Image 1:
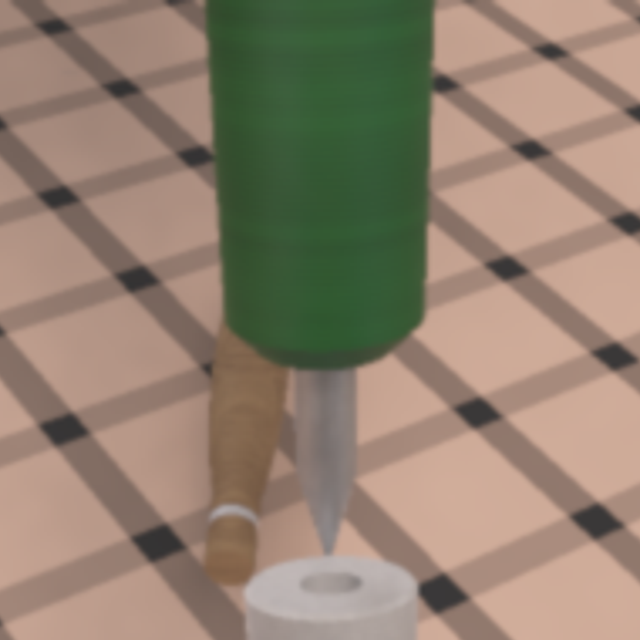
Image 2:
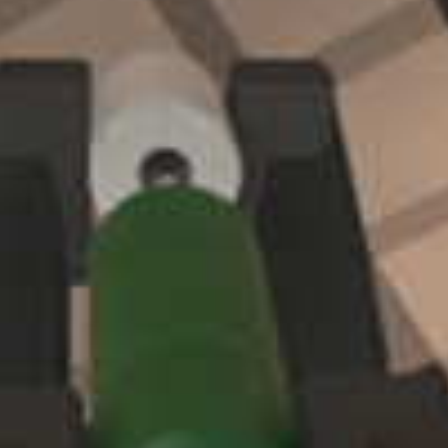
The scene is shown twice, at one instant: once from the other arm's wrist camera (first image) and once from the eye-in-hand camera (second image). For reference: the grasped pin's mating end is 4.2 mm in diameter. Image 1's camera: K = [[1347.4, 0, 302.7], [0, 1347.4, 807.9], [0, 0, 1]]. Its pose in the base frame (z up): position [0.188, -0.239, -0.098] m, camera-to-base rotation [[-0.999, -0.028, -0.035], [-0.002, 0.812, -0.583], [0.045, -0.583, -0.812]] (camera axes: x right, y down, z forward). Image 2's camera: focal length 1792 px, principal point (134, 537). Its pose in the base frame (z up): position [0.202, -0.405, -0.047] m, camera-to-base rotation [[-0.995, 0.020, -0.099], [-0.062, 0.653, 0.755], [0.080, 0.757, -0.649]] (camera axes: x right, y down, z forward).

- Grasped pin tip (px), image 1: (328, 553)
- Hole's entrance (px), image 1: (330, 583)
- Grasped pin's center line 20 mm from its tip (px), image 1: (323, 271)
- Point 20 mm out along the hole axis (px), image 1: (321, 296)
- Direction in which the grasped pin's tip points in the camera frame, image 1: [0.03, 0.78, 0.62]
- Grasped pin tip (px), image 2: (164, 177)
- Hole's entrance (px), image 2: (165, 174)
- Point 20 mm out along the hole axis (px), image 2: (173, 236)
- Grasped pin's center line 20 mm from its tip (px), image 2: (175, 280)
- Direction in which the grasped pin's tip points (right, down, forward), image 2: [-0.02, -0.55, 0.83]
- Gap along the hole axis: 2 mm
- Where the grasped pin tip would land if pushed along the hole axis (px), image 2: (163, 171)
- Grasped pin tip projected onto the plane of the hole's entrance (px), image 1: (329, 582)
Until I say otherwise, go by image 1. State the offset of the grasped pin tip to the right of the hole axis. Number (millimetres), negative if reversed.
0
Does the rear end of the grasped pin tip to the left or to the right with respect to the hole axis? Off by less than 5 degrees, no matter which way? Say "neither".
neither
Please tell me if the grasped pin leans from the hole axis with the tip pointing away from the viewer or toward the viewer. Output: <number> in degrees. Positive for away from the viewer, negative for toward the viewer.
9
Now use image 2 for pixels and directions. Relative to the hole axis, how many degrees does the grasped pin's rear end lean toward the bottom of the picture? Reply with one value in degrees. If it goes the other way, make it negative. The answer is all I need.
9
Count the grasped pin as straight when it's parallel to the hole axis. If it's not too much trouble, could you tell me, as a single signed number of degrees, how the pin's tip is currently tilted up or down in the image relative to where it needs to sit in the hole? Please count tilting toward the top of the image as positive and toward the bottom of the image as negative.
+9°
